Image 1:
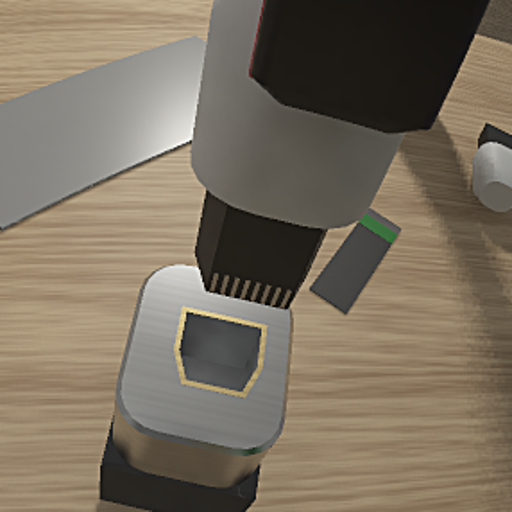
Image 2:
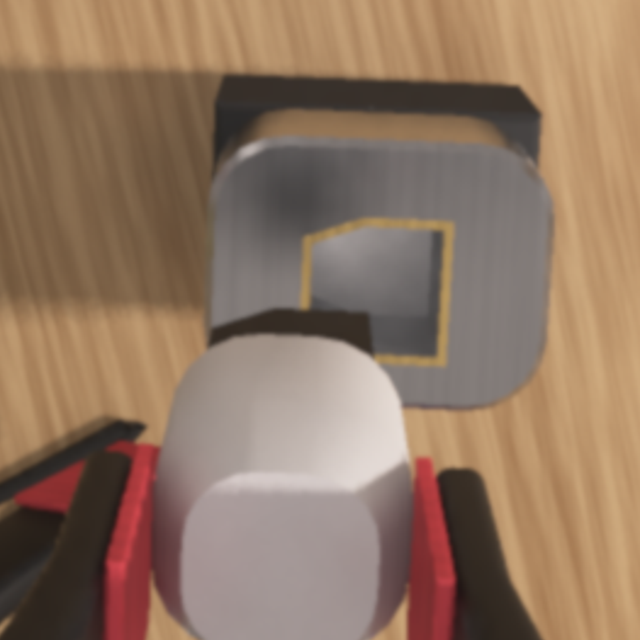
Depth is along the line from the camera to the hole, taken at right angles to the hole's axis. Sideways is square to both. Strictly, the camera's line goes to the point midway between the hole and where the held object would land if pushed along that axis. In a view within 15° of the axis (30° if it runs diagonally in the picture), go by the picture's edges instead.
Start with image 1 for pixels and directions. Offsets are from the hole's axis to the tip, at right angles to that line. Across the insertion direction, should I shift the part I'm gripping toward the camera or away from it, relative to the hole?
I should shift it away from the camera.
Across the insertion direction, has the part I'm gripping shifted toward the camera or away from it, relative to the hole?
It has shifted toward the camera.
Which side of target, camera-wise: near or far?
Near.
